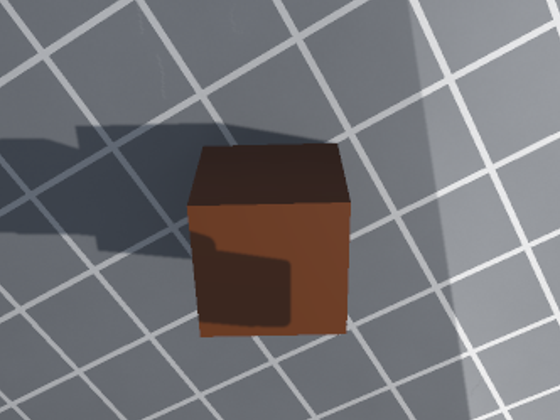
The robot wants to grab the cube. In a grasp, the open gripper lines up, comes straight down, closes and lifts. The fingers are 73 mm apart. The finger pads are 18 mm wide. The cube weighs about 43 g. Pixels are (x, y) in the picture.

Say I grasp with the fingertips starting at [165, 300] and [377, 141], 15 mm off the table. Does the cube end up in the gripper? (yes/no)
yes
